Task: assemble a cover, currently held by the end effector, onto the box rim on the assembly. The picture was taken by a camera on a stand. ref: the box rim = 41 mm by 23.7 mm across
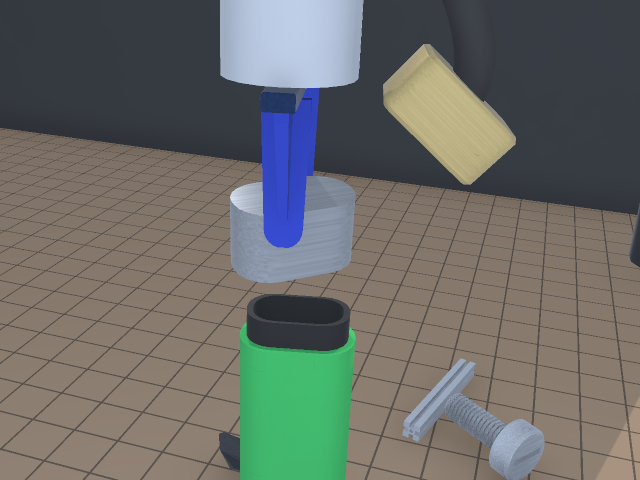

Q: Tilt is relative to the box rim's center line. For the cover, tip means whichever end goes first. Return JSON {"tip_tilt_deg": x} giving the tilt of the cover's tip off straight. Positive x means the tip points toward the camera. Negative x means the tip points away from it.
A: {"tip_tilt_deg": -4}

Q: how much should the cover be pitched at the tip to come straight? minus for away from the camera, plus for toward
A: +4°

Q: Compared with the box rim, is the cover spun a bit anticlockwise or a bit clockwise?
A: anticlockwise

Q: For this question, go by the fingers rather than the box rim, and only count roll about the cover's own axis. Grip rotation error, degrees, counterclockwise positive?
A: +28°

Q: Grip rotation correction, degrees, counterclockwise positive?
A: -28°

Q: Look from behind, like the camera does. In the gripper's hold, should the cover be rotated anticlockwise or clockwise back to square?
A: It should be rotated clockwise by 28 degrees.

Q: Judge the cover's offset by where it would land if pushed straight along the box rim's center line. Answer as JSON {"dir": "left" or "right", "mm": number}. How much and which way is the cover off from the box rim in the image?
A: {"dir": "left", "mm": 3}

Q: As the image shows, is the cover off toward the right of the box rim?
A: No

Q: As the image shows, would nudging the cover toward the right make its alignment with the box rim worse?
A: No
